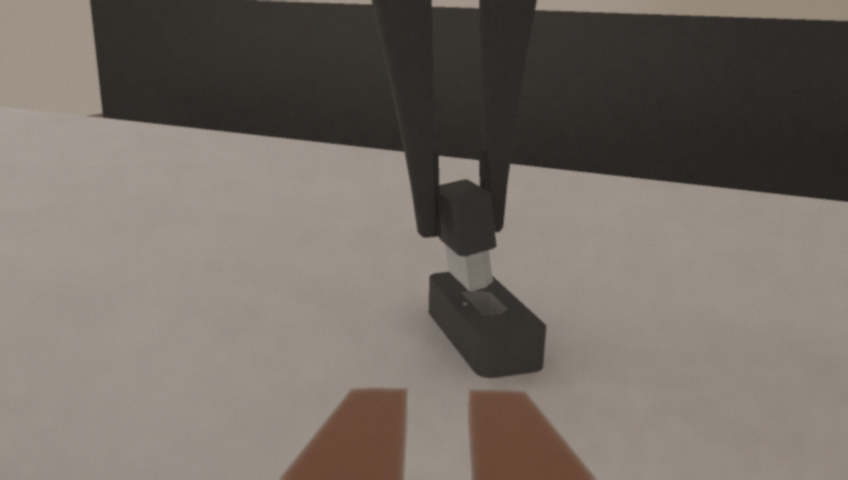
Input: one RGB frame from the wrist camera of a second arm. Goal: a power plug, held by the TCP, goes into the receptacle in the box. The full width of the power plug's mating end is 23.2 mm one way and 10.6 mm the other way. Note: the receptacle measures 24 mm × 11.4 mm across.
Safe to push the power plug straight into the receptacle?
No. Tilt the power plug's rear end 10° right, pivoting on its bottom. Shift the power plug 0.56 cm right and 0.06 cm away from the camera. Then push it straight in.

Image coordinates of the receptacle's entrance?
(485, 302)

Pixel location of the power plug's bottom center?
(472, 278)

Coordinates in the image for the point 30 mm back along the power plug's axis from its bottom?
(461, 203)

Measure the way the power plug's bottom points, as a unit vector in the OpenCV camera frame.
[0.15, 0.93, 0.33]

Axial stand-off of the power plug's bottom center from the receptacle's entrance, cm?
0.99 cm

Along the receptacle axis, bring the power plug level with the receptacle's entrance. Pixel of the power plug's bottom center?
(470, 302)

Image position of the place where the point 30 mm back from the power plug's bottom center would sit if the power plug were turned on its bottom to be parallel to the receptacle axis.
(475, 202)
